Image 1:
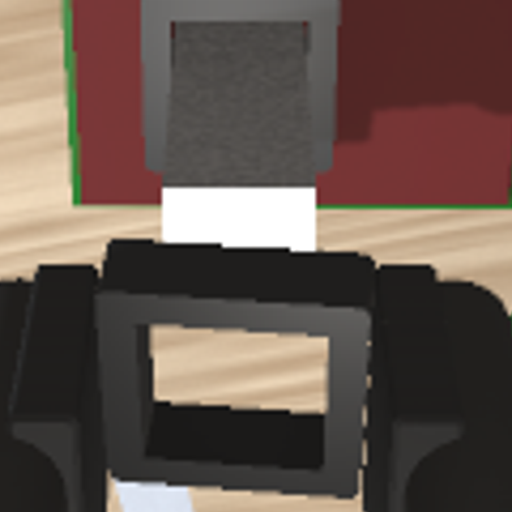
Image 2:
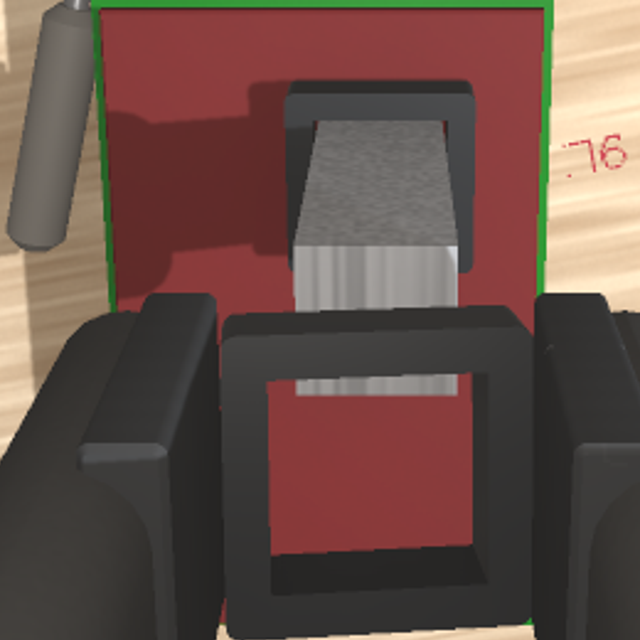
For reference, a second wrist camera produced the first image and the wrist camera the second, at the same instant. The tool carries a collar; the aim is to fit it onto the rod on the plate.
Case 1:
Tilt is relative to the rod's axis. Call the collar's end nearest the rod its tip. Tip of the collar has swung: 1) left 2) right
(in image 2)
1
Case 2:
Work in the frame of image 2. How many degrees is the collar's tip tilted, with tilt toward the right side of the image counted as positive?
-6°
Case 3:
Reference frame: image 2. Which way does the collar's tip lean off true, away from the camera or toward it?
Away
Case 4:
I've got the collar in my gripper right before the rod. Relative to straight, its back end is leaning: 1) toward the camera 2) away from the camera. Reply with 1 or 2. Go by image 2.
1
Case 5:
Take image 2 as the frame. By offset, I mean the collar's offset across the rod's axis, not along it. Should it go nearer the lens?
Yes
